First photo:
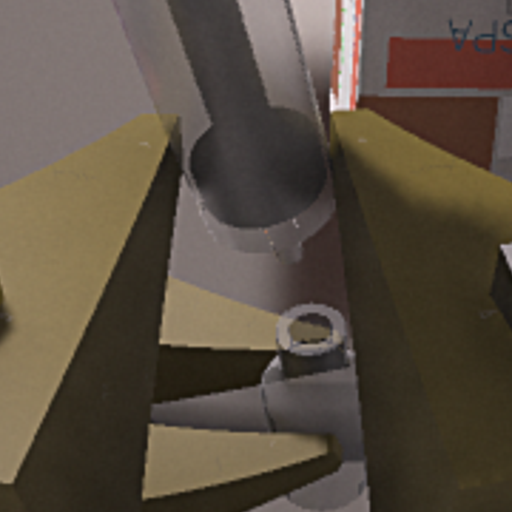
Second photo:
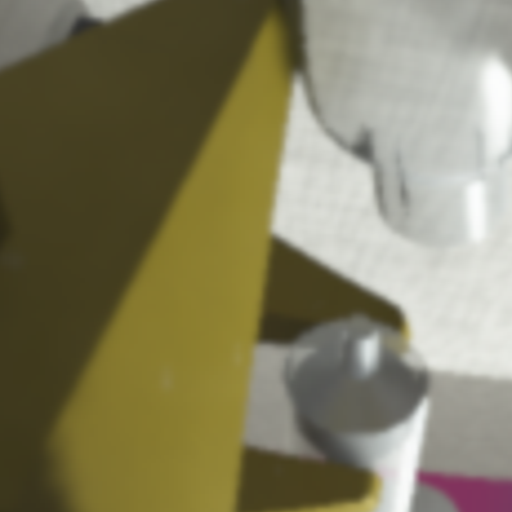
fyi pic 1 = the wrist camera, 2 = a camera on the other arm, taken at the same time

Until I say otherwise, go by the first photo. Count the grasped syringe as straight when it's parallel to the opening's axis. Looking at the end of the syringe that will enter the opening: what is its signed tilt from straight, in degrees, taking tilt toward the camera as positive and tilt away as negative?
-6°
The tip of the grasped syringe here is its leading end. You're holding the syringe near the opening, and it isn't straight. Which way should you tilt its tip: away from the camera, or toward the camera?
toward
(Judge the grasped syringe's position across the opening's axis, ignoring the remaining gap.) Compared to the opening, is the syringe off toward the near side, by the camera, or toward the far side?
Toward the near side, 10.4 mm.
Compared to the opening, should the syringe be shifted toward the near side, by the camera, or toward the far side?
Toward the far side, 10.4 mm.
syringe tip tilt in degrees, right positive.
9
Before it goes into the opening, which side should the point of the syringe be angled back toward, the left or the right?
It should be angled back toward the left.
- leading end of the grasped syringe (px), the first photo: x=290, y=255
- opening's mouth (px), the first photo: x=310, y=328
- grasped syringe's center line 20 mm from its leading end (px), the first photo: x=254, y=154
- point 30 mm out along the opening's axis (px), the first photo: x=299, y=206
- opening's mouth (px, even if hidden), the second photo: x=442, y=193
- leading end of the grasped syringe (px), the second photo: x=359, y=328
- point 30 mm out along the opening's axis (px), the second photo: x=451, y=328
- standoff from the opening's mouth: 29.5 mm
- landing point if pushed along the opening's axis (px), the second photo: x=331, y=195
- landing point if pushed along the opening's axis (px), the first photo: x=303, y=373
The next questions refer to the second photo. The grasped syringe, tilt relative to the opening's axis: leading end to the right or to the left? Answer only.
right
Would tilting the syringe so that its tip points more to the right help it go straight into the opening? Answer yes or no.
no
